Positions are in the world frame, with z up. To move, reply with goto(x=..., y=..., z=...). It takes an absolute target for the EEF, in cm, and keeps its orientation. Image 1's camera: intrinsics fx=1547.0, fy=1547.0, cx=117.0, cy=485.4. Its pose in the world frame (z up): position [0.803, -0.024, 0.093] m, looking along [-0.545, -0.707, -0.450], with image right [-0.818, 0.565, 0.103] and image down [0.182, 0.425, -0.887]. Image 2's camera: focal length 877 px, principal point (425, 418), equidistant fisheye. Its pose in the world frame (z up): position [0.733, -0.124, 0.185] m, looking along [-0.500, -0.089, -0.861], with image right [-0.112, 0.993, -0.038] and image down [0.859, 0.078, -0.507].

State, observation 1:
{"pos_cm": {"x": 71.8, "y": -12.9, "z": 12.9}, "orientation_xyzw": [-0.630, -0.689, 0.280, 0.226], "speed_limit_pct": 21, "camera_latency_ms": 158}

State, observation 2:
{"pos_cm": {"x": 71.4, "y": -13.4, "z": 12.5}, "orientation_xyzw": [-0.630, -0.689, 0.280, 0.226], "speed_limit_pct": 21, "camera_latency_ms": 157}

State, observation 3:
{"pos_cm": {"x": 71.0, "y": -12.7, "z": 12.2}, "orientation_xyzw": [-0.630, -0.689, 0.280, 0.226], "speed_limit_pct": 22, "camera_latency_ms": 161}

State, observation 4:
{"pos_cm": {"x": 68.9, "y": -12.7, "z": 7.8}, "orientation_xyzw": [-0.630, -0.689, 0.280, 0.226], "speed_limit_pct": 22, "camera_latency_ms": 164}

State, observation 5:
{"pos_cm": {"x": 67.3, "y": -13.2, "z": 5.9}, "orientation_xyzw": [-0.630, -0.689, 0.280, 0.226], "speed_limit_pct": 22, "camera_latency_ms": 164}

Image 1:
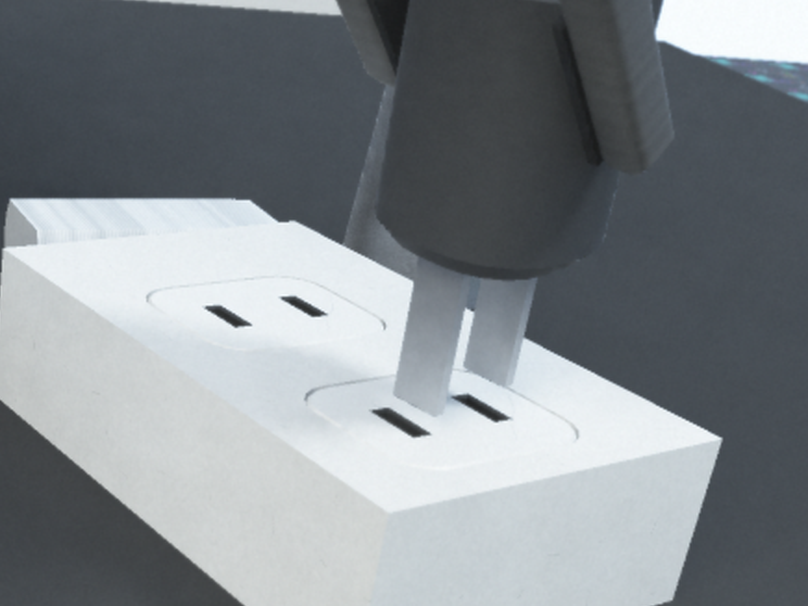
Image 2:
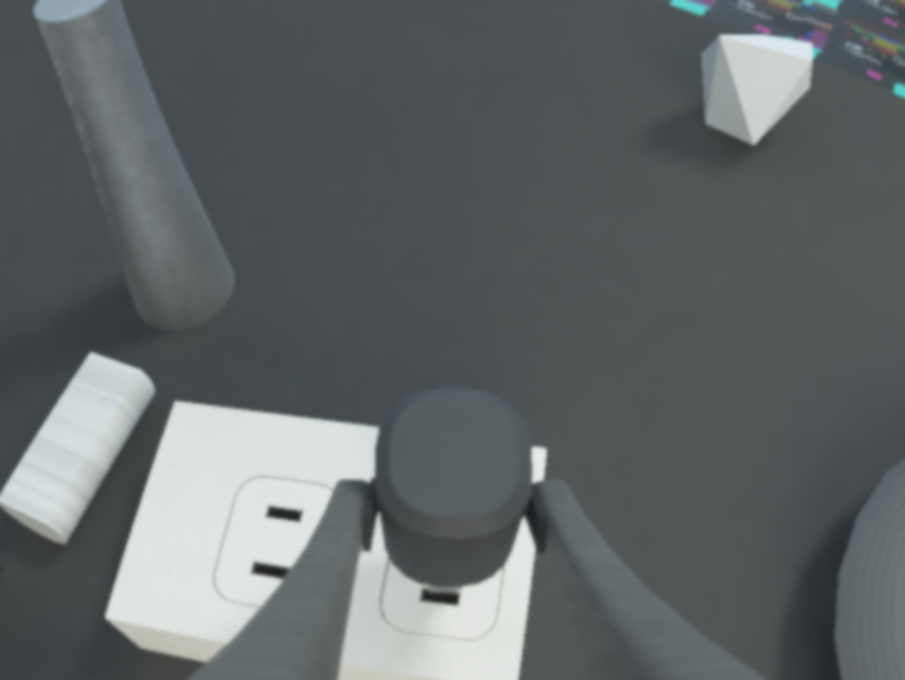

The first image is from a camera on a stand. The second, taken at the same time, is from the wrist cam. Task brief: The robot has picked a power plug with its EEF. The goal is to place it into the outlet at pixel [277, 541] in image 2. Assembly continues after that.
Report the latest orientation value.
[-0.630, -0.689, 0.280, 0.226]
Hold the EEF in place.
goto(x=67.3, y=-13.2, z=5.9)
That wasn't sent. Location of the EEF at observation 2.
{"x": 71.4, "y": -13.4, "z": 12.5}
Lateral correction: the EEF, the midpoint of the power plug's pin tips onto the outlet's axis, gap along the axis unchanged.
goto(x=67.2, y=-16.7, z=5.9)
